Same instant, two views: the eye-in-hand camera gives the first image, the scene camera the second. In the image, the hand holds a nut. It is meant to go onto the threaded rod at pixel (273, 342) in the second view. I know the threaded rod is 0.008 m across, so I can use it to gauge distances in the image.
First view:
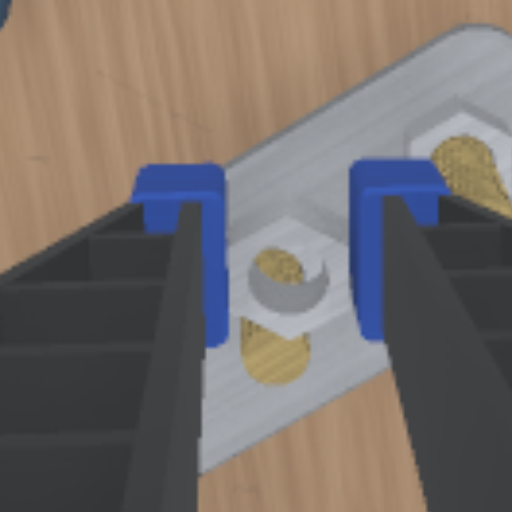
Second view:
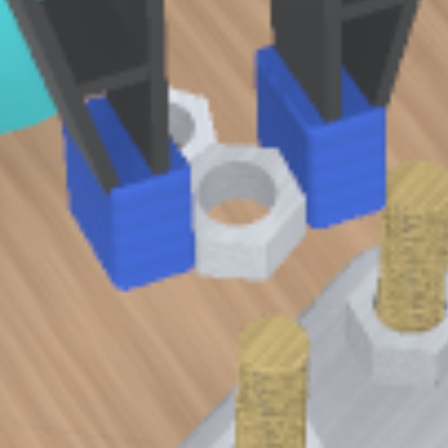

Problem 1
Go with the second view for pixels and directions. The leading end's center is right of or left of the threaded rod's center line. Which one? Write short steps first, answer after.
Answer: Leading end at x=239, y=230, threaded rod at x=273, y=342
Gap along the axis ≈ 2.0 mm
Pushed straight on, it lands at x=238, y=243
Its miss has a component of 38.7 px left
Scale that way ≈ 9.21 px/mm
Offset = 38.7 / 9.21 = 4.2 mm
Answer: left
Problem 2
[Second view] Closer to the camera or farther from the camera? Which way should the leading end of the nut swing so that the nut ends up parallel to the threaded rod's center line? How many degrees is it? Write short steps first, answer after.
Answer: If it were straight, the nut would be seen about 41° from end-on
It's seen about 36° from end-on
Its rear end leans 41 - 36 = 5° closer to the camera, so its leading end points farther from the camera
Answer: closer, 5°
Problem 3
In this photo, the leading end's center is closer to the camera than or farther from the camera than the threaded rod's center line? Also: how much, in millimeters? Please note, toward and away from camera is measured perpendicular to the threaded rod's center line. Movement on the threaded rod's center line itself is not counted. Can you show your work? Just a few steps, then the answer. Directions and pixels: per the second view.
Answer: The second view: leading end at x=239, y=230, threaded rod at x=273, y=342
The first view: leading end at x=291, y=249, threaded rod at x=276, y=356
Let g be the gap along the axis, d the offset away from the second view's camera, and s the offset to the right in the second view
s ≈ -4.2 mm
In the second view it looks 11.8 mm out along the axis: 0.63 g + 0.77 d + 0.01 s = 11.8
In the first view it looks -11.5 mm out along the axis: 0.47 g - 0.79 d + 0.4 s = -11.5
Solving: g = 2.1 mm, d = 13.7 mm
Answer: farther, 13.7 mm
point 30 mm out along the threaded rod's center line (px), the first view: x=284, y=504
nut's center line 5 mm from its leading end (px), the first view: x=289, y=271
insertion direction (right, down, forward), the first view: [-0.07, -0.36, 0.93]
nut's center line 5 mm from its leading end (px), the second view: x=237, y=203
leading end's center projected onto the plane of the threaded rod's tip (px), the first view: x=290, y=242
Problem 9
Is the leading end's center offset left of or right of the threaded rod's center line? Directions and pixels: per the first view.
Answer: right
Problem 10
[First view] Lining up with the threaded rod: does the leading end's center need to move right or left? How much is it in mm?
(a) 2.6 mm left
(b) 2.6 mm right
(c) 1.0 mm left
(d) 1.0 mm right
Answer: a
